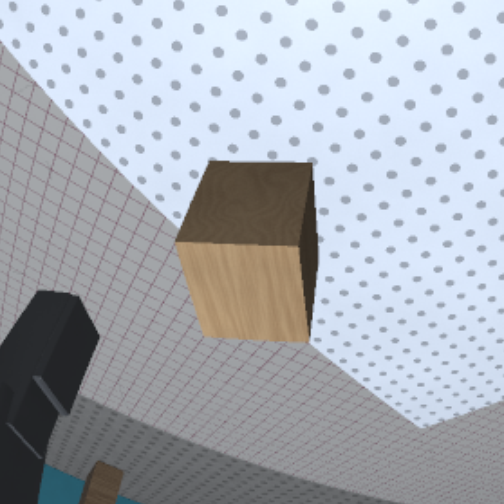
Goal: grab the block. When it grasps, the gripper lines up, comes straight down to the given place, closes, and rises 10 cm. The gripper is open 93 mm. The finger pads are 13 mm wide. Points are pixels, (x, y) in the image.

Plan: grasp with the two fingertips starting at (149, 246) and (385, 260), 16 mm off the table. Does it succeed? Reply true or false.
true
